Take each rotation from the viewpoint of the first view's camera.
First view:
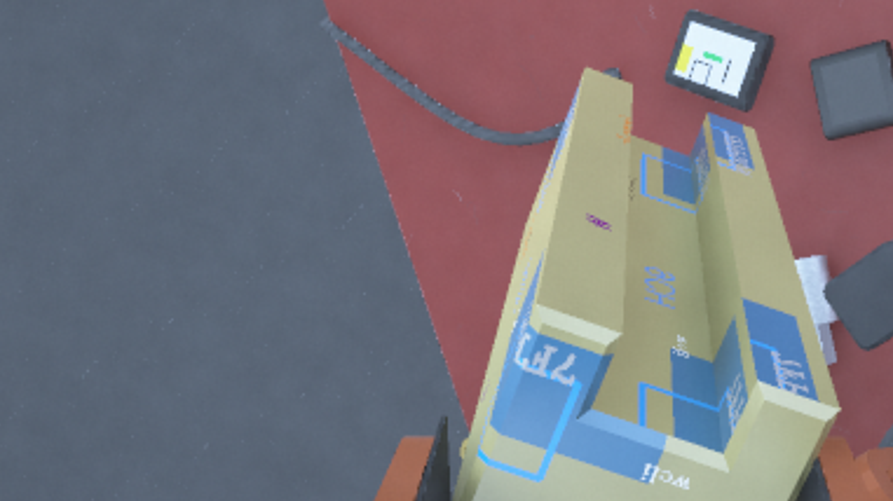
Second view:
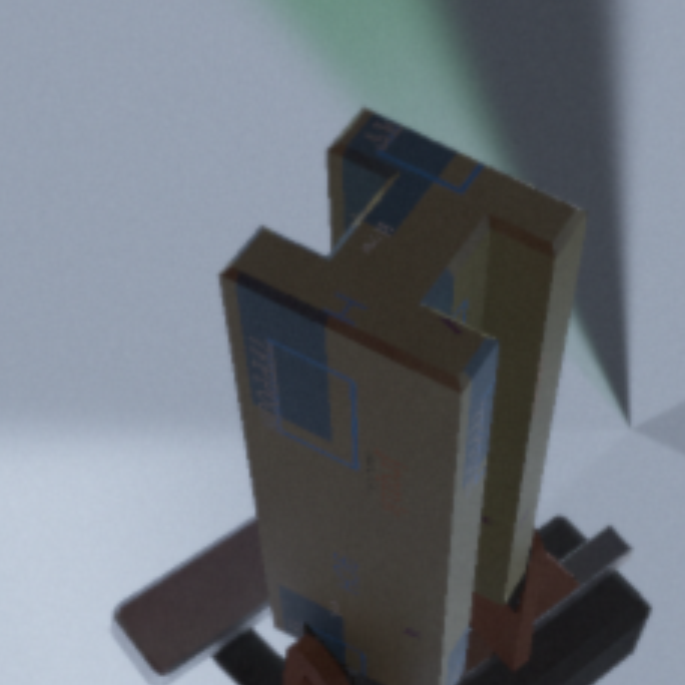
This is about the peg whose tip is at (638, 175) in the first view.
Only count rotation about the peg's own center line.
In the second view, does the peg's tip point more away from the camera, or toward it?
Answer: toward

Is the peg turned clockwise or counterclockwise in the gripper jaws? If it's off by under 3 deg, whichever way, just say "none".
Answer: clockwise
